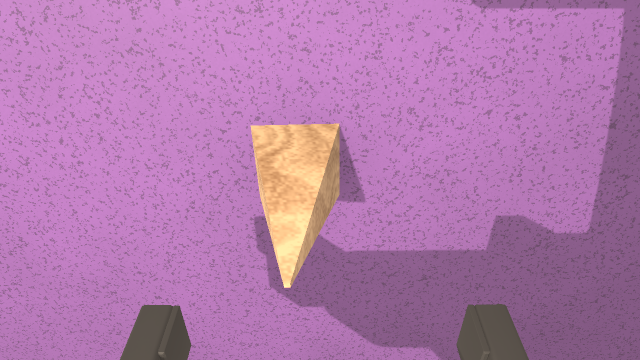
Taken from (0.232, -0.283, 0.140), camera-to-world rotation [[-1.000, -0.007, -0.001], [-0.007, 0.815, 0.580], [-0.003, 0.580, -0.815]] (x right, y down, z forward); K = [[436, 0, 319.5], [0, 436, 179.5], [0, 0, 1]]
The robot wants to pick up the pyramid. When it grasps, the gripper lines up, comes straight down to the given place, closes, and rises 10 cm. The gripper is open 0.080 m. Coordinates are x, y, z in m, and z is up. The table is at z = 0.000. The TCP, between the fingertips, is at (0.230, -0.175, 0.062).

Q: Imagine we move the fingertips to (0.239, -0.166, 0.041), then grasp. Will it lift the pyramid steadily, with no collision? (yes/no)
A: no
